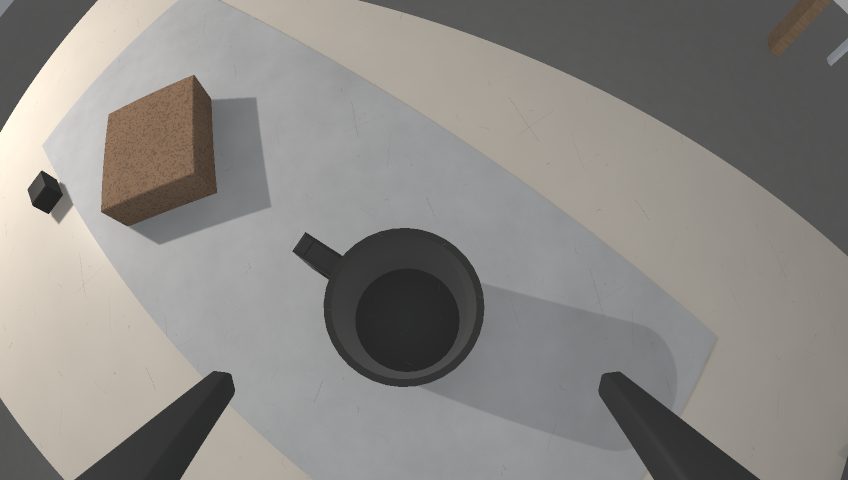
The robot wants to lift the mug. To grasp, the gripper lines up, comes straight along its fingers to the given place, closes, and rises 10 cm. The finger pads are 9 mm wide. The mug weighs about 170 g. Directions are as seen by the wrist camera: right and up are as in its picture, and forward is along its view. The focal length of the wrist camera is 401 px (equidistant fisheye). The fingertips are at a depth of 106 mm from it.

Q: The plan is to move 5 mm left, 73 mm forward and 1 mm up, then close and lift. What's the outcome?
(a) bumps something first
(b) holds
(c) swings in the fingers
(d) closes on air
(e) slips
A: b

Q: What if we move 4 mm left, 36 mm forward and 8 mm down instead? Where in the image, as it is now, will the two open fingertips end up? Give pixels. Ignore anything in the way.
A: (265, 370) and (549, 372)

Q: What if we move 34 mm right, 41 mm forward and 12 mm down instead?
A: (365, 381) and (630, 368)
